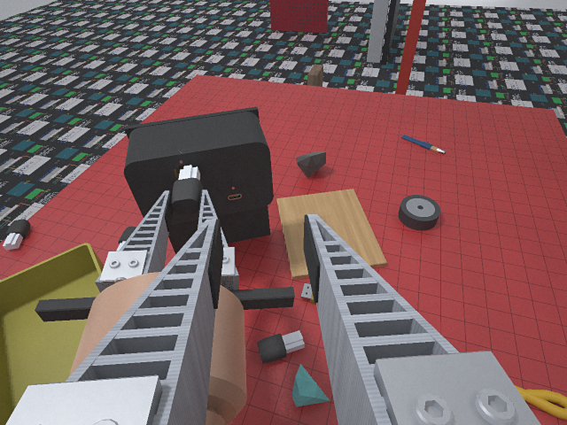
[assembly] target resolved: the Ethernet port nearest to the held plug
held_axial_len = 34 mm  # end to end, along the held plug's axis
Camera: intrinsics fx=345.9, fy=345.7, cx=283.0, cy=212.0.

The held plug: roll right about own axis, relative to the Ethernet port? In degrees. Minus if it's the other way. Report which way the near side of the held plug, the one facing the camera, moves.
-5
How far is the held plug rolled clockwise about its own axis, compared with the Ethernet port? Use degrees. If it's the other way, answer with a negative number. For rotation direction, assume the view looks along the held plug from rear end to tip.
-5
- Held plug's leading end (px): [190, 172]
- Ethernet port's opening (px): [184, 172]
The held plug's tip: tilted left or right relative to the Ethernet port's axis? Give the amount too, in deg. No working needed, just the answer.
Right, 7°
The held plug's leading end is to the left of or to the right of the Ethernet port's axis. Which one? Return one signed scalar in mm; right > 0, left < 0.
4.0
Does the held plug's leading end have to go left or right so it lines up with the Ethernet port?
Left
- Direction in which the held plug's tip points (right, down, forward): [-0.11, -0.69, 0.72]
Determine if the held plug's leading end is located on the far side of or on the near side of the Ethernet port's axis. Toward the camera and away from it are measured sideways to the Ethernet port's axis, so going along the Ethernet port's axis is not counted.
Near side
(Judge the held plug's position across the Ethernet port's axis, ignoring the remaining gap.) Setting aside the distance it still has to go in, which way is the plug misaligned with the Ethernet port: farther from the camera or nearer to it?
Nearer
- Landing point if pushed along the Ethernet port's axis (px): [190, 169]
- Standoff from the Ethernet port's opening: 2.3 mm
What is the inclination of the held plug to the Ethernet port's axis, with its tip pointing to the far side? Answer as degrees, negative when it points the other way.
-1
